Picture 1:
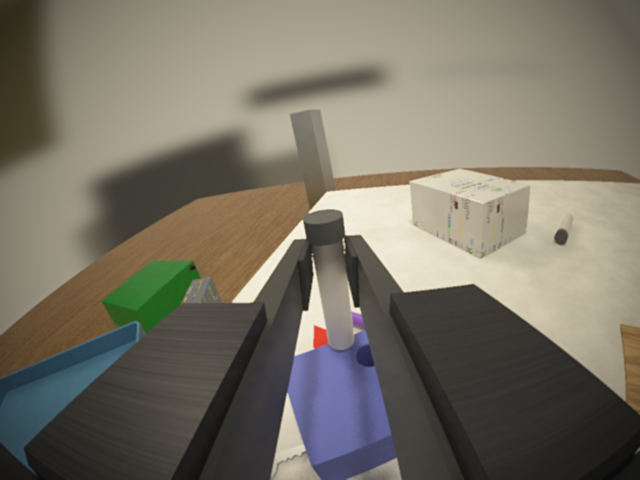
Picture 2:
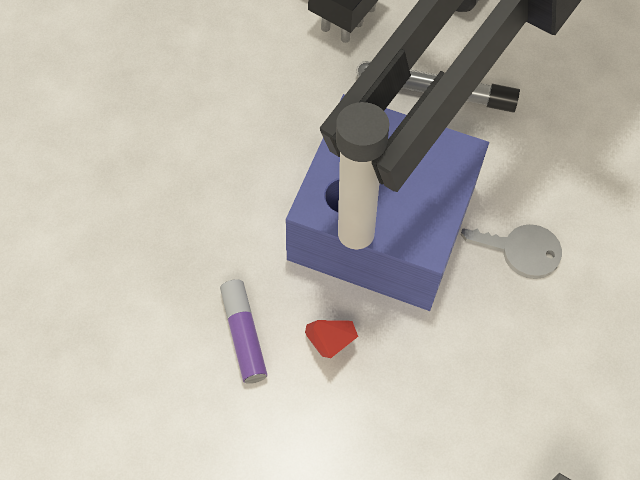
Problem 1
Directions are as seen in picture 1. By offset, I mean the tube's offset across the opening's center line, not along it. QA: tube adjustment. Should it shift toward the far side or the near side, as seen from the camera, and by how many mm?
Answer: Near side, 12.2 mm
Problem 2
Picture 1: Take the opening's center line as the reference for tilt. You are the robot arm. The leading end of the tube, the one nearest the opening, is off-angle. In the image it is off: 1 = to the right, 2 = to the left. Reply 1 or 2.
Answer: 2
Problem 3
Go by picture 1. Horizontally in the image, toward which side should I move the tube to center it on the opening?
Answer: The right.
